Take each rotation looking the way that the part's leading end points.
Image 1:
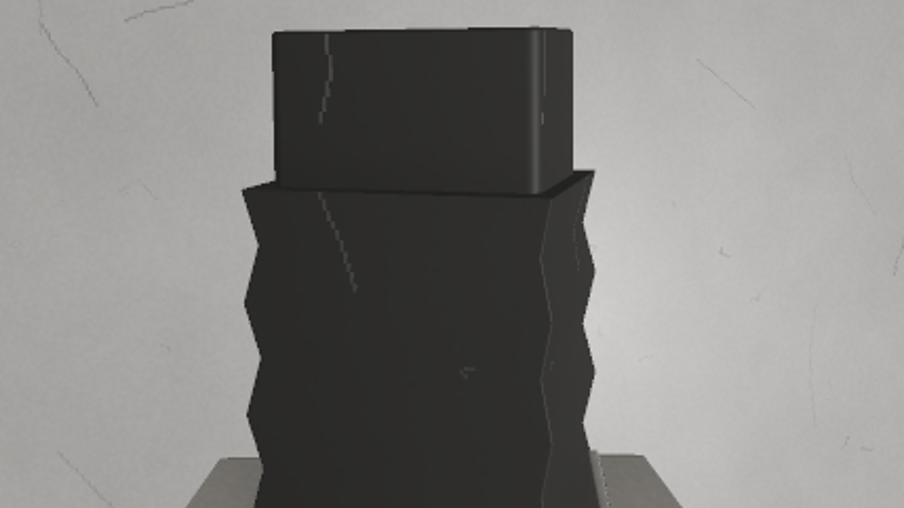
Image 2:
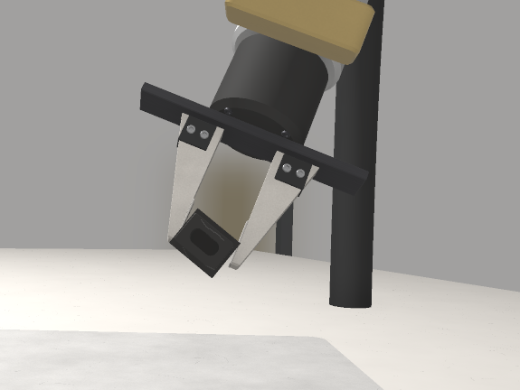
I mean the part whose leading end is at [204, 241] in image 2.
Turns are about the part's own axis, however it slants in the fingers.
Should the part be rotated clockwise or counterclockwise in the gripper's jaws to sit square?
Clockwise

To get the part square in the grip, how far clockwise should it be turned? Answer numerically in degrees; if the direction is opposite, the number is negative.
17.2
